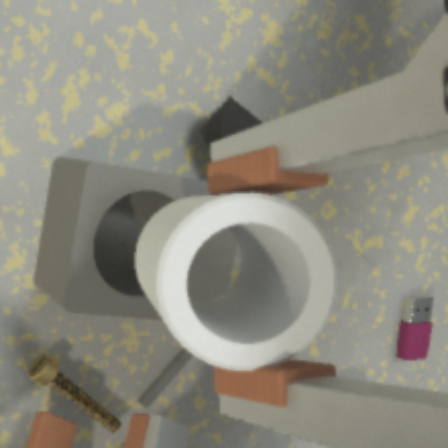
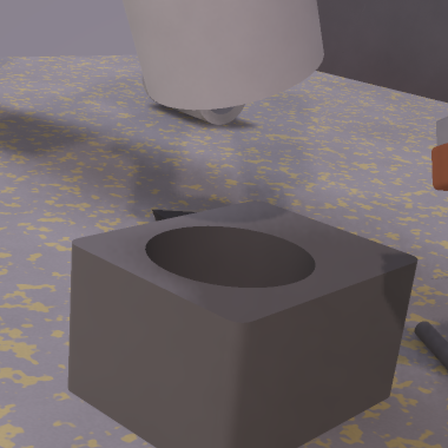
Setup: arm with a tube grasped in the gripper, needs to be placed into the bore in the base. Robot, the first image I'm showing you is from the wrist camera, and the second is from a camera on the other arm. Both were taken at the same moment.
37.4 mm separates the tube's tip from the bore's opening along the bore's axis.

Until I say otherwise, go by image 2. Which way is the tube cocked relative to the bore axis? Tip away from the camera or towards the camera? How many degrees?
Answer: Away, 14 degrees
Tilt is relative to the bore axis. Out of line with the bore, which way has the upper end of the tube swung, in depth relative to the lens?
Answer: Toward the lens
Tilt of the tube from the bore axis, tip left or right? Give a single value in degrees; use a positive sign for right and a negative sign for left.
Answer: 17
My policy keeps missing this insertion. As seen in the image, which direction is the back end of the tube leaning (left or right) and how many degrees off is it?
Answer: Left, 17 degrees
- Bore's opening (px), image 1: (143, 244)
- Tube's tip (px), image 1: (198, 259)
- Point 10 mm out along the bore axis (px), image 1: (157, 249)
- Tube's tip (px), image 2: (234, 68)
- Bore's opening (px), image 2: (230, 254)
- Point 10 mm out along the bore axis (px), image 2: (235, 208)
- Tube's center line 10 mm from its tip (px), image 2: (223, 16)
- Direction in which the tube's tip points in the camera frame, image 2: [0.19, 0.77, 0.60]
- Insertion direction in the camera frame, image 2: [-0.10, 0.91, 0.41]
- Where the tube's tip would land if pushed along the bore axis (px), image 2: (215, 253)
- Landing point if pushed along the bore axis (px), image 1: (138, 236)
